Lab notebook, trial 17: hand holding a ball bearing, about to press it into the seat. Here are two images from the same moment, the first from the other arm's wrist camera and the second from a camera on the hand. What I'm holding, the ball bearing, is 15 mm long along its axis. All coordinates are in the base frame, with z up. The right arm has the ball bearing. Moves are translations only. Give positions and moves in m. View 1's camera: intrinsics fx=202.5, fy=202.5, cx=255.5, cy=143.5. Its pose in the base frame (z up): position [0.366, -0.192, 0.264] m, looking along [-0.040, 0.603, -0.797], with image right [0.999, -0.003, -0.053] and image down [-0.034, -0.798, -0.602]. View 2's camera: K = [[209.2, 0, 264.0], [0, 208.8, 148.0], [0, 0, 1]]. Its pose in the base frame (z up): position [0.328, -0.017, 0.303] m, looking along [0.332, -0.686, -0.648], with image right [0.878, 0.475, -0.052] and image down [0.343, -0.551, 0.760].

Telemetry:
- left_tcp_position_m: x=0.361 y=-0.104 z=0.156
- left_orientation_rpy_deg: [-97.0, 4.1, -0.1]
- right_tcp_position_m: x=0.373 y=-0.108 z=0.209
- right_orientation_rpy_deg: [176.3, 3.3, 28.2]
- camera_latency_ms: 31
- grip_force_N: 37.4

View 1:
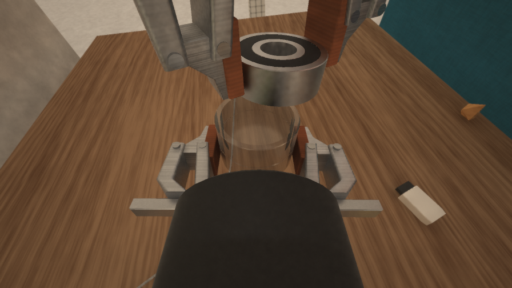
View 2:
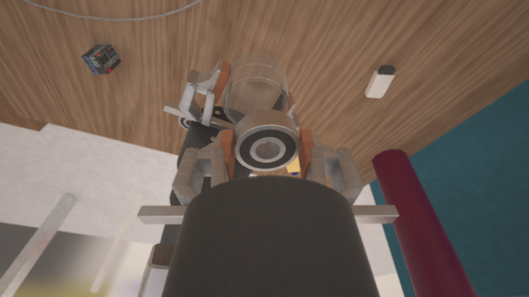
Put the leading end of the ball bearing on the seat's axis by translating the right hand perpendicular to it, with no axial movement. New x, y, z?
x=0.365 y=-0.107 z=0.210

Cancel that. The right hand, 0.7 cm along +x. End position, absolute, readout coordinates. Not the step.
x=0.380 y=-0.108 z=0.209

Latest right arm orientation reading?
[176.3, 3.3, 28.2]
